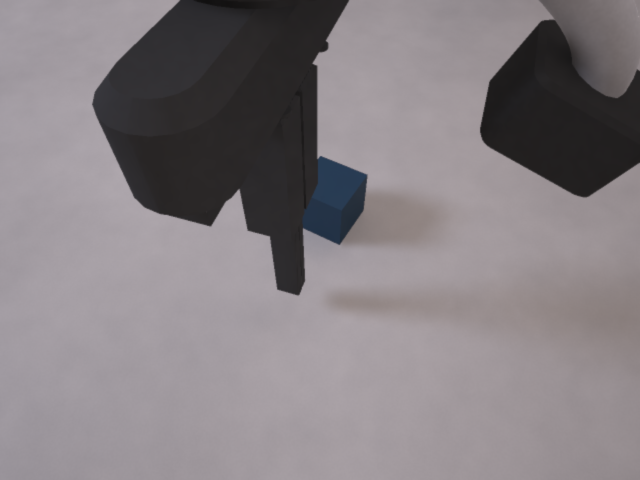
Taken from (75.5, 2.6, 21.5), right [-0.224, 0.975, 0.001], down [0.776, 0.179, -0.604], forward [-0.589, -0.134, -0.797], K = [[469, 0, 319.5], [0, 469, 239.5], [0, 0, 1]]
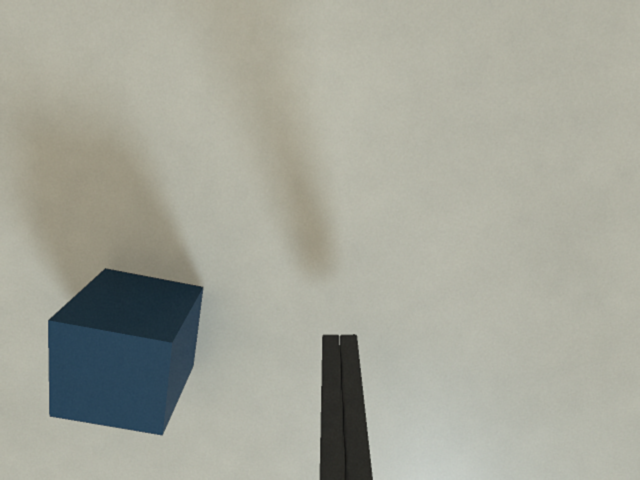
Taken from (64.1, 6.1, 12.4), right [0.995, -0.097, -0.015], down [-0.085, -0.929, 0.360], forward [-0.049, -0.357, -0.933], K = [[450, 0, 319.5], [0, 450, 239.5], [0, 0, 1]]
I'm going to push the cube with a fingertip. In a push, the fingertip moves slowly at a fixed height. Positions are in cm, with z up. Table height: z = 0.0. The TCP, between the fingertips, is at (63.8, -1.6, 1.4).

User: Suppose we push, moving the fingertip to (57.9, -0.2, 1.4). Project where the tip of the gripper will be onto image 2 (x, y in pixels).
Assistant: (130, 324)

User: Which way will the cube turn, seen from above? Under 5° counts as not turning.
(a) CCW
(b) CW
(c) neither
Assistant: a
